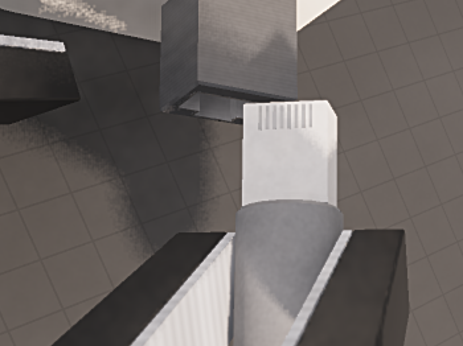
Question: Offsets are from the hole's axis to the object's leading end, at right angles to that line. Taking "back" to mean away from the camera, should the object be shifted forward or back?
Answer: back
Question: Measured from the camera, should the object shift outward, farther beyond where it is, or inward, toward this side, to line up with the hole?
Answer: Outward
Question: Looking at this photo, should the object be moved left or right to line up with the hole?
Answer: It should be moved left.
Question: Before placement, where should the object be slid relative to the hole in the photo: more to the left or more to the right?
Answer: It should be slid more to the left.
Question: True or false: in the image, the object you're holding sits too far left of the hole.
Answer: False
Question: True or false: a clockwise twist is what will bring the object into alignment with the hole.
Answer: True
